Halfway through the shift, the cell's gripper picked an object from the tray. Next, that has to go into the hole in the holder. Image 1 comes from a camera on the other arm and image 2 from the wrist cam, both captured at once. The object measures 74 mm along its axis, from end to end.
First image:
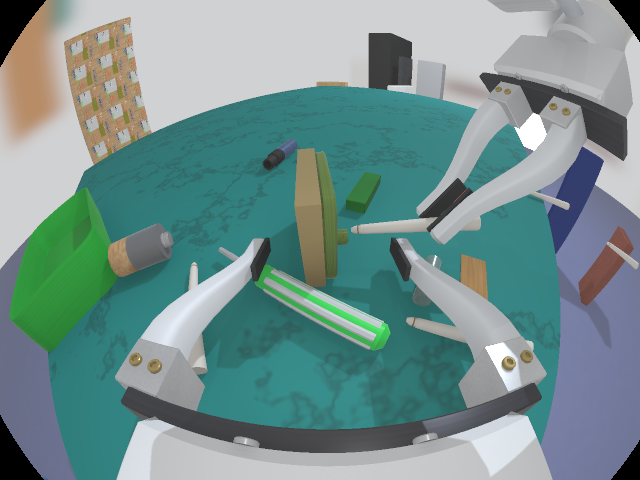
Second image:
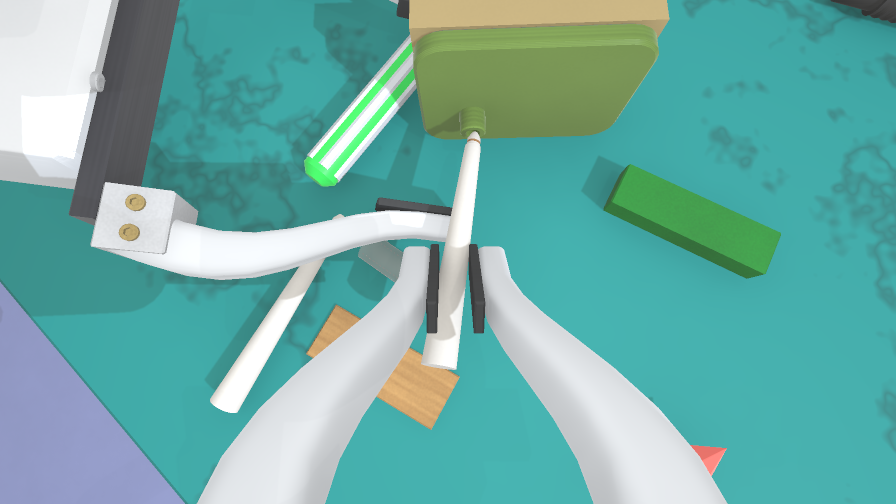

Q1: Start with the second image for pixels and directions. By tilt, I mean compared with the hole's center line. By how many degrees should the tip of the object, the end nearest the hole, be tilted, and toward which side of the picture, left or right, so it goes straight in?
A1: 9° to the left

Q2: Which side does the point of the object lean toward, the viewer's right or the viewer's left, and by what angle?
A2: The viewer's right, 9°

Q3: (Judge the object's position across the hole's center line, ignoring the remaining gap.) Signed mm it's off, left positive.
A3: -1 mm

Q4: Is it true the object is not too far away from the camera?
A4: Yes

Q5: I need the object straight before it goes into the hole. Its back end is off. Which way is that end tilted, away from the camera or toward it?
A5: Toward the camera.

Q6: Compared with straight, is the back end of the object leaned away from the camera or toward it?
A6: Toward the camera

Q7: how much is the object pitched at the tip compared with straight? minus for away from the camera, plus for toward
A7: -8°
